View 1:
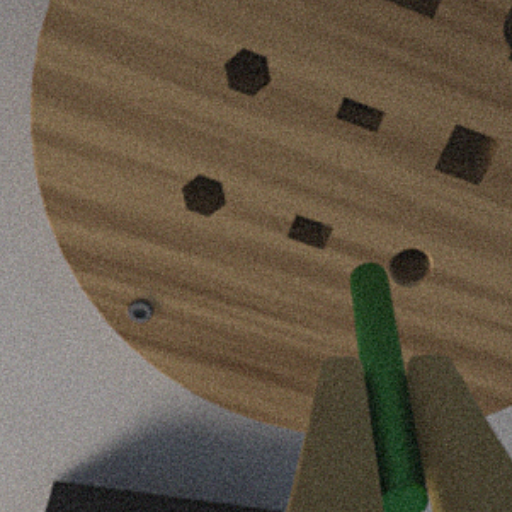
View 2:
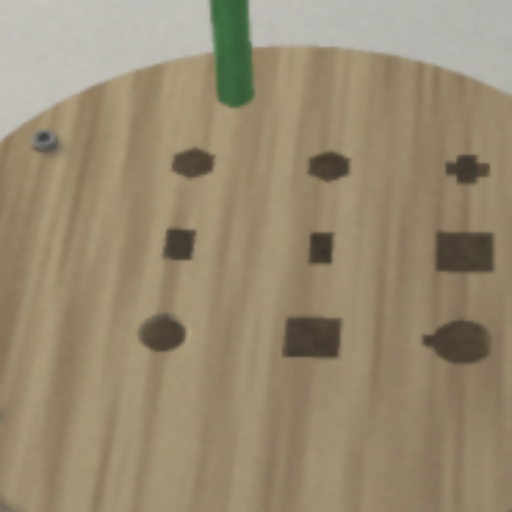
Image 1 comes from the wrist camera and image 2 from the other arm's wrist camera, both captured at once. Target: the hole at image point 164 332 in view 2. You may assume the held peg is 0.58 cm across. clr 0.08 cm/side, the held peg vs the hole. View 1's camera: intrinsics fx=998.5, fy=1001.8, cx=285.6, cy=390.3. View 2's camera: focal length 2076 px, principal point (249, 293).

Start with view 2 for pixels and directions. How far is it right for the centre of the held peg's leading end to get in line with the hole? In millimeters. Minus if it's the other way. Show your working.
Tip at (235, 97), hole at (164, 332)
Gap along the axis ≈ 35.3 mm
Pushed straight in, it lands at (247, 262)
Its miss has a component of 88.7 px right
Scale that way ≈ 6.11 px/mm
Offset = 88.7 / 6.11 = 14.5 mm
Answer: -14.5
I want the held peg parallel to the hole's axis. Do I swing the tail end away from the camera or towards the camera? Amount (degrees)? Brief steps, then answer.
Tip at (235, 97)
10 mm back along its center line: (232, 45)
If it were straight, that would be at (232, 45)
The difference has a component of 0.0 px towards the camera
At about 4.07 px/mm, that's 0.0 / 4.07 = 0.0 mm
Its tail end leans asin(0.0 / 10) = 0° that way
Answer: 0°
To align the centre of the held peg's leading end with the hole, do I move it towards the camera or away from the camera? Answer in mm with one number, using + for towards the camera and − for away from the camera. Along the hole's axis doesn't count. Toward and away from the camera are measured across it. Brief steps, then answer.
View 2: tip at (235, 97), hole at (164, 332)
View 1: tip at (368, 278), hole at (411, 267)
Let g be the gap along the axis, d the offset away from view 2's camera, and s the offset to the right in view 2
s ≈ 14.5 mm
In view 2 it looks 34.8 mm out along the axis: 0.7 g + 0.71 d - 0.02 s = 34.8
In view 1 it looks -6.6 mm across the axis (right is positive): -0.9 d + 0.44 s = -6.6
Solving: g = 35.5 mm, d = 14.4 mm
Answer: +14.4
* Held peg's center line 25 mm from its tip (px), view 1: (382, 370)
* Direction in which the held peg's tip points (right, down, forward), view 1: [-0.01, -0.58, 0.82]
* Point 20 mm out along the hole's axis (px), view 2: (154, 241)
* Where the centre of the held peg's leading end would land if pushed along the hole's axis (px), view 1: (354, 183)
